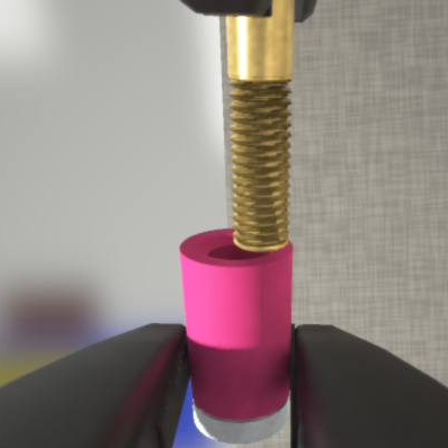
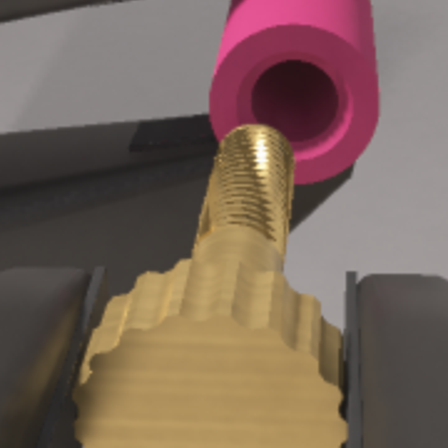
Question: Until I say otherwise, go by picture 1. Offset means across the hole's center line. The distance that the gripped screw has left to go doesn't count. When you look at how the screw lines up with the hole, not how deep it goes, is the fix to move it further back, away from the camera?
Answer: Yes
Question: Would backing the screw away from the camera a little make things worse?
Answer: No
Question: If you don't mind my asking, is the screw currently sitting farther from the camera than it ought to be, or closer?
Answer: closer
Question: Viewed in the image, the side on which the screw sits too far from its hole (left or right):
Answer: Right
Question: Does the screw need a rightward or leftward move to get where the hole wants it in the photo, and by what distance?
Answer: Leftward, 2.7 mm
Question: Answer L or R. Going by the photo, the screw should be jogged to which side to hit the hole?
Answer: L
